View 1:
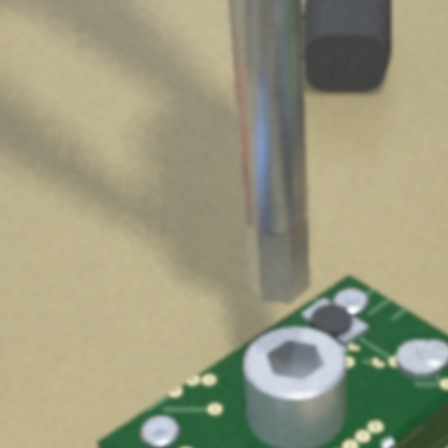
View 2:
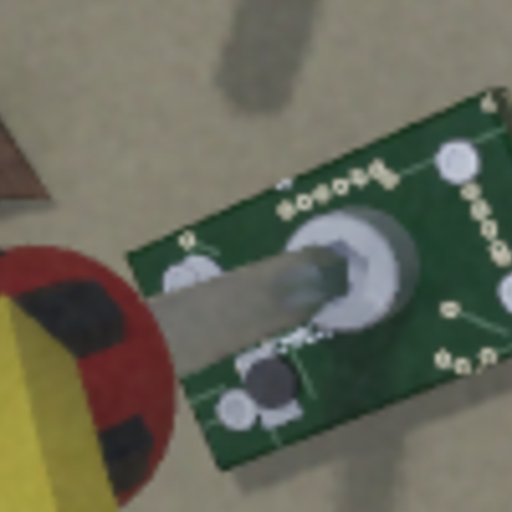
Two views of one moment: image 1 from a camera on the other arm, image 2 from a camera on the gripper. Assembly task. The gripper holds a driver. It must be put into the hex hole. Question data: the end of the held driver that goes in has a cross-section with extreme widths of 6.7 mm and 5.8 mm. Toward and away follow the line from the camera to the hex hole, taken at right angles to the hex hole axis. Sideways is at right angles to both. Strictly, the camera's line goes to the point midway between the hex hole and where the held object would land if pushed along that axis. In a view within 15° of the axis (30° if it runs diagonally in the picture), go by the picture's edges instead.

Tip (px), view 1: [279, 287]
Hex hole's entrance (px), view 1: [295, 359]
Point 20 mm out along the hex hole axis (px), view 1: [291, 221]
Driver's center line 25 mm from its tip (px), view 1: [269, 85]
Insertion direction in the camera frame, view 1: [0.03, 0.75, 0.66]
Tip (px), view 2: [320, 277]
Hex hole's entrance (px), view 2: [337, 272]
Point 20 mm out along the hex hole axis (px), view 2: [276, 293]
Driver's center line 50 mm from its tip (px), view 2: [136, 349]
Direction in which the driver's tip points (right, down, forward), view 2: [0.47, 0.02, 0.88]
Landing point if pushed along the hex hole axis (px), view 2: [355, 265]
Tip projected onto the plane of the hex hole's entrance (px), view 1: [282, 368]

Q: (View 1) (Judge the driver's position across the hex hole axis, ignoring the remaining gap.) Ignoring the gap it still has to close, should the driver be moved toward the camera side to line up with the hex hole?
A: No

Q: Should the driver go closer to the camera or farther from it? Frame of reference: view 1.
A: Farther

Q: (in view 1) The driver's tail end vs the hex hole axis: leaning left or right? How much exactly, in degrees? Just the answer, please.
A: Left, 1°

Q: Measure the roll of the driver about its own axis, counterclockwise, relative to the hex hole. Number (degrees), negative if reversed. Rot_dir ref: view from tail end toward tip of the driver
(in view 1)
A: +11

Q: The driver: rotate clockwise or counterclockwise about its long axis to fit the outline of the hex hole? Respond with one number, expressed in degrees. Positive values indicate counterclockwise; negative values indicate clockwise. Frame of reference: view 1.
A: -11

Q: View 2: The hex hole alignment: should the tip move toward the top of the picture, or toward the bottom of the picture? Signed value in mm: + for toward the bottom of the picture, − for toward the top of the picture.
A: +0.1

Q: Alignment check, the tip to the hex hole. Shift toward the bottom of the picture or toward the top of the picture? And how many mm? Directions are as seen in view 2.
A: Down, 0.1 mm
